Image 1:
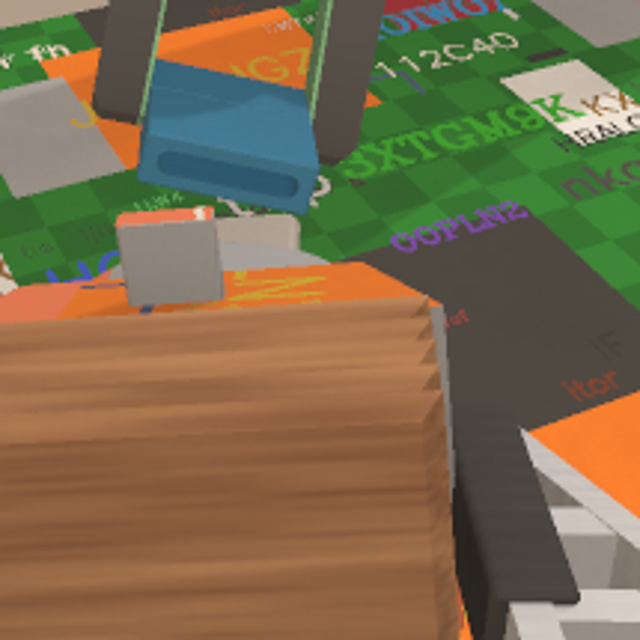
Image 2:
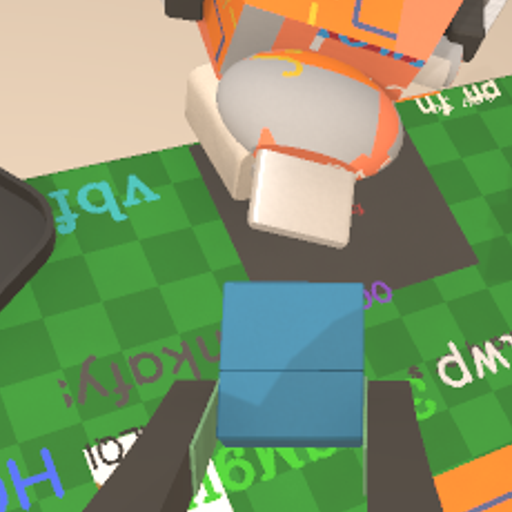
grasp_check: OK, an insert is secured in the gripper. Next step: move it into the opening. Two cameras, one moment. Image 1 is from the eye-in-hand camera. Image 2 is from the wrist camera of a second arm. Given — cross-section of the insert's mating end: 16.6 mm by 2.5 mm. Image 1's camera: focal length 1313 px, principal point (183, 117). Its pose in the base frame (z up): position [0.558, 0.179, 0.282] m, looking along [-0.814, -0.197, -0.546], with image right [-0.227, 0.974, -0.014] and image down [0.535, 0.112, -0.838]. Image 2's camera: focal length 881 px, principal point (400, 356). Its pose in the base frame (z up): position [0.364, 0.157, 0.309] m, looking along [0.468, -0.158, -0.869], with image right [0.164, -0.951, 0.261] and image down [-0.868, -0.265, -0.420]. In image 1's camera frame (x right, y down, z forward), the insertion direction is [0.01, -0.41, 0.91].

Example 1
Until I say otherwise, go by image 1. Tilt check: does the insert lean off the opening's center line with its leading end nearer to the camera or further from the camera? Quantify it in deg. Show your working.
If it were straight, the insert would be seen about 29° from end-on
It's seen about 28° from end-on
Its back end leans 29 - 28 = 1° nearer to the camera, so its leading end points further from the camera
Answer: 1° further
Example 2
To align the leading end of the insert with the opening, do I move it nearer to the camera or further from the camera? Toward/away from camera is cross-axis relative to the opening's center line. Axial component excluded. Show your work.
Image 1: leading end at (226, 227), opening at (228, 174)
Image 2: leading end at (298, 235), opening at (295, 289)
Let g be the gap along the axis, d the offset away from image 1's camera, and s the offset to the right in image 1
s ≈ -0.5 mm
In image 1 it looks 5.9 mm out along the axis: 0.45 g + 0.9 d = 5.9
In image 2 it looks 8.5 mm out along the axis: 0.94 g - 0.34 d + 0.07 s = 8.5
Solving: g = 9.7 mm, d = 1.7 mm
Answer: Nearer
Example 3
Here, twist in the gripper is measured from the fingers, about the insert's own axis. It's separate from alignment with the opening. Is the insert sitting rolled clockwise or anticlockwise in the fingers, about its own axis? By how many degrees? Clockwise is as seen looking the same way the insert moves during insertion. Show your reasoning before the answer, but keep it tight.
Across its leading end, its midline runs from (159, 232) to (294, 222)
Square in the fingers, that would run from (158, 224) to (294, 230)
So it's rolled about 8° anticlockwise
Answer: 8° anticlockwise
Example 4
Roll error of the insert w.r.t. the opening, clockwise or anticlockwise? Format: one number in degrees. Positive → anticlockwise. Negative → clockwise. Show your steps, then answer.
Across its leading end, its midline runs from (159, 232) to (294, 222)
Matched to the opening, that would run from (160, 211) to (292, 243)
So it's rolled about 20° anticlockwise
Answer: 20
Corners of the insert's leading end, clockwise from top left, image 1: (157, 223), (293, 212), (295, 231), (160, 241)
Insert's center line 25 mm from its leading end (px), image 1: (209, 348)
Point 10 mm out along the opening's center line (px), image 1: (230, 214)
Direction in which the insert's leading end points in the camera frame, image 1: [0.09, -0.39, 0.92]
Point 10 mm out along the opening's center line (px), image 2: (297, 229)
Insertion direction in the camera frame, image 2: [0.01, 0.96, -0.28]
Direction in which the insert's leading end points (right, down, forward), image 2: [-0.08, 0.96, -0.28]
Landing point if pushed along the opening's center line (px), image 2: (296, 293)
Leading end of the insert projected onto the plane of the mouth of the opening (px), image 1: (224, 188)
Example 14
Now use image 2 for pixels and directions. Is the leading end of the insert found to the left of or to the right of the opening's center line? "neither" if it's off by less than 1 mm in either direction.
neither
